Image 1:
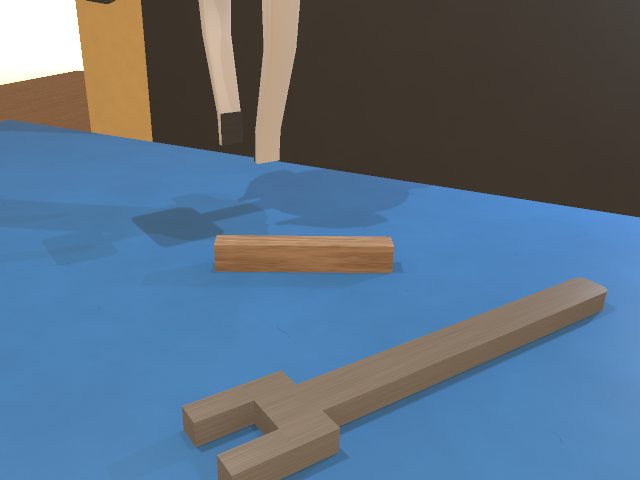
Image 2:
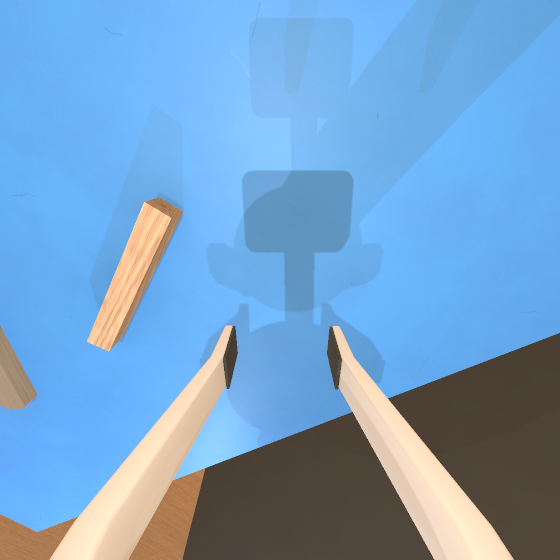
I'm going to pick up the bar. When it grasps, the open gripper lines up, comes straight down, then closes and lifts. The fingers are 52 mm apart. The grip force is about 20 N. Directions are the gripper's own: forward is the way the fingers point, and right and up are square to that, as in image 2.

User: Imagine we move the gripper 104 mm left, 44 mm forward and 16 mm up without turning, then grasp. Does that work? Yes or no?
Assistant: Yes

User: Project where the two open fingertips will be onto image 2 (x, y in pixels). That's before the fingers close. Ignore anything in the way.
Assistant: (98, 280) and (171, 281)
